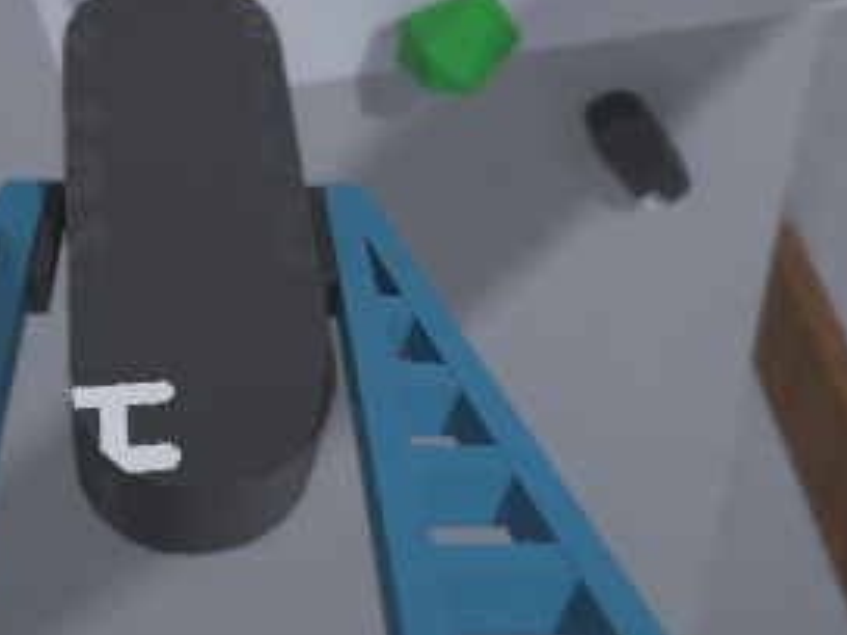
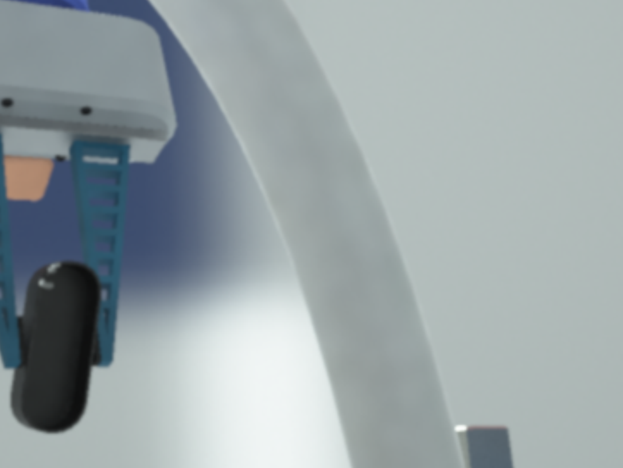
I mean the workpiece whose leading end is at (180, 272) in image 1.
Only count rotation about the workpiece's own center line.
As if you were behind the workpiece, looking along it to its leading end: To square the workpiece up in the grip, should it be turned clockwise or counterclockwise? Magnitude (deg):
Clockwise, 6 degrees
